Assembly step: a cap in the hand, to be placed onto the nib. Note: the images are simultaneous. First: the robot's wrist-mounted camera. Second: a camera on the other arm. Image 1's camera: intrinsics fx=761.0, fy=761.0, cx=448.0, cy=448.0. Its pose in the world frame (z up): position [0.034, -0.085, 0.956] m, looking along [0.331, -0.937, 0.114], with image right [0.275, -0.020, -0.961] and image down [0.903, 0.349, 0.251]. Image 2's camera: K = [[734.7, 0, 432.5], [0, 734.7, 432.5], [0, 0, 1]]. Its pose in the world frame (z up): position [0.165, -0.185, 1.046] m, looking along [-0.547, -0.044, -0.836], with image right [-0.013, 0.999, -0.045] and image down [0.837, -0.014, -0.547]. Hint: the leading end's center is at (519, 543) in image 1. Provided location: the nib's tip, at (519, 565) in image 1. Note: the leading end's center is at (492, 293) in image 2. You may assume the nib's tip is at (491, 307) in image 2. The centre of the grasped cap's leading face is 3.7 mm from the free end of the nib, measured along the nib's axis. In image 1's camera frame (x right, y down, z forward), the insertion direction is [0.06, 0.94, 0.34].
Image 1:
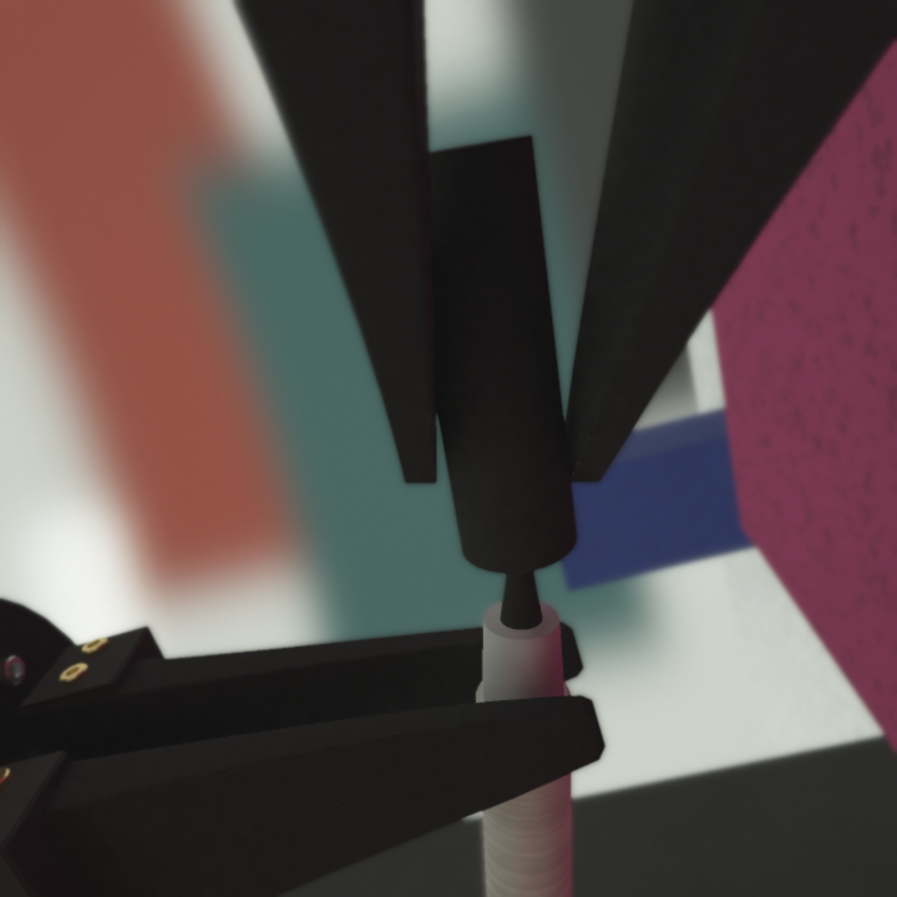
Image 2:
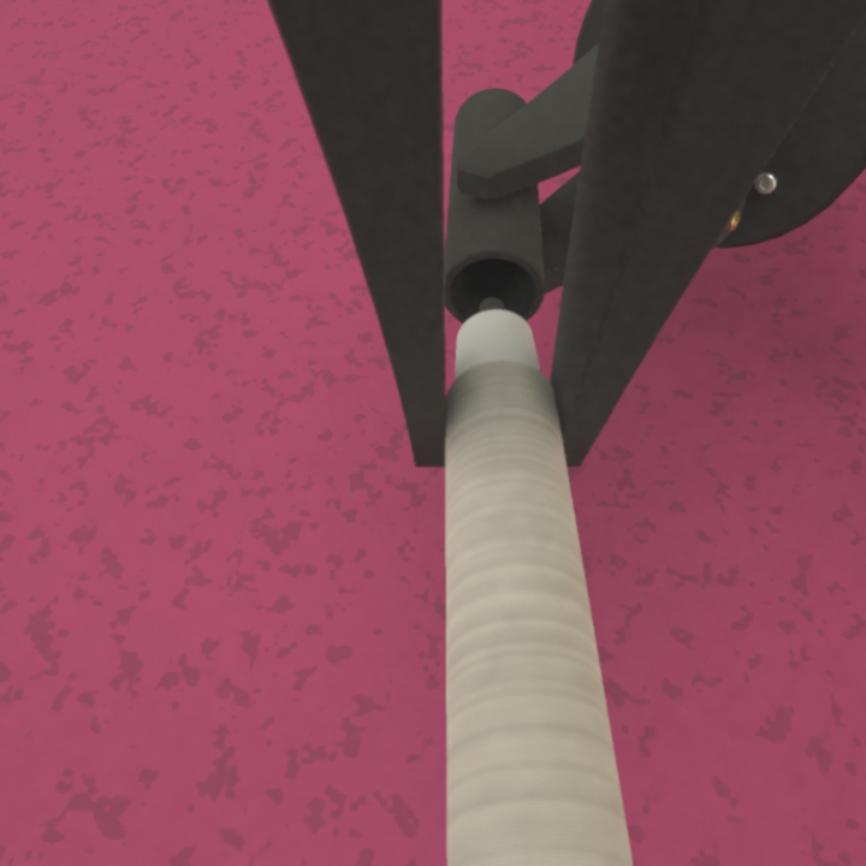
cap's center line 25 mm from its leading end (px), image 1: (494, 372)
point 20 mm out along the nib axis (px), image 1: (516, 431)
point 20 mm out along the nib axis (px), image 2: (486, 241)
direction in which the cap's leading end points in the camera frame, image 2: [-0.06, 0.77, -0.64]
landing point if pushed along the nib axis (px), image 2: (494, 307)
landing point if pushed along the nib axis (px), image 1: (519, 566)
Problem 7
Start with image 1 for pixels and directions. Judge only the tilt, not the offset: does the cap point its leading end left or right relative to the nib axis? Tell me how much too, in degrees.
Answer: right, 6 degrees
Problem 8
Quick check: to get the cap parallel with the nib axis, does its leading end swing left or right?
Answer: left
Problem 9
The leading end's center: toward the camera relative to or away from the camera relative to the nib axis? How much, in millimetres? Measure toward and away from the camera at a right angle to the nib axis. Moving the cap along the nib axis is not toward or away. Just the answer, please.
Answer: toward, 0.3 mm
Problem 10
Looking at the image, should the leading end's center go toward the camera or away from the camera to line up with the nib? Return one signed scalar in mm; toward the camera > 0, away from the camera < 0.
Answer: -0.3
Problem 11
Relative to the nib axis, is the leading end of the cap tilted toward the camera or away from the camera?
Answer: away
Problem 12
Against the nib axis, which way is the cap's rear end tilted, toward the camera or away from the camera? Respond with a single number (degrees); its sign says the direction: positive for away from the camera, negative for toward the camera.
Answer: -3
